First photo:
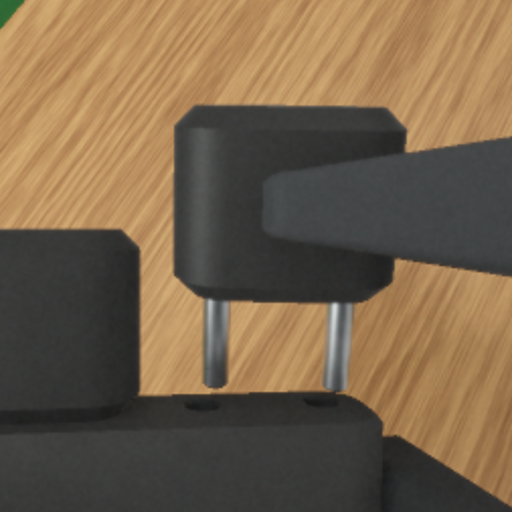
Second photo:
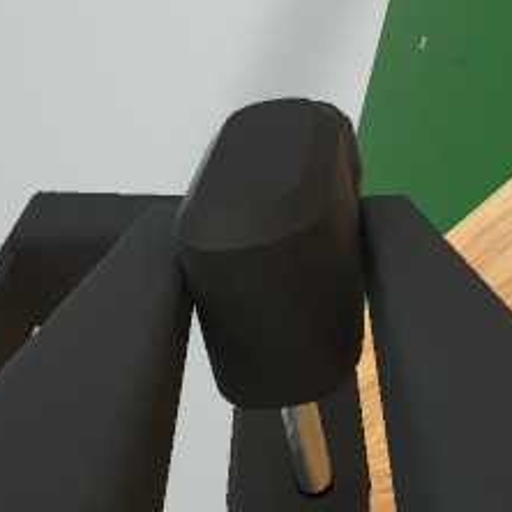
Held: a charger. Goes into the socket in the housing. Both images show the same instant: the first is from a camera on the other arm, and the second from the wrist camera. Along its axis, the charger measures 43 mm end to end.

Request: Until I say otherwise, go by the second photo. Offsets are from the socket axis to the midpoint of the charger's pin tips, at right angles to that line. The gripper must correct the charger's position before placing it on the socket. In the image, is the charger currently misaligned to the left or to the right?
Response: To the right

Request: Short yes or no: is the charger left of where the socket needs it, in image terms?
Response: No

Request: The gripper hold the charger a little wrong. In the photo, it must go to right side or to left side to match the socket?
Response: Left side

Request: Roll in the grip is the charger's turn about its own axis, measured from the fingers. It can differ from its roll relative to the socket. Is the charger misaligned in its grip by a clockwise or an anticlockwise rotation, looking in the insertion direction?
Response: Clockwise

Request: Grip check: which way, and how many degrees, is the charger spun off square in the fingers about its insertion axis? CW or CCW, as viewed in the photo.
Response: CW 8°

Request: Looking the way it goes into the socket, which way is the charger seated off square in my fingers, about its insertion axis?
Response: Clockwise

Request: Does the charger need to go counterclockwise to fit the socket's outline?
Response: Yes

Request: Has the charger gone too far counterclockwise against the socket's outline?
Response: No

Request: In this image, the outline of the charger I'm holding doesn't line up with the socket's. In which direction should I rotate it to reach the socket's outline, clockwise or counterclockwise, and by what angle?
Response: Counterclockwise, 8°.

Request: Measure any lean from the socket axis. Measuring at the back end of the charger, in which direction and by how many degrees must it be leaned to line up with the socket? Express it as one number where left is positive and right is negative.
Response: -11°

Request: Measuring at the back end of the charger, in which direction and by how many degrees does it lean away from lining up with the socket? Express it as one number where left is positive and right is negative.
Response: +11°

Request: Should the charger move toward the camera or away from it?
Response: away

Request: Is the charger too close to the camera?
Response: Yes.
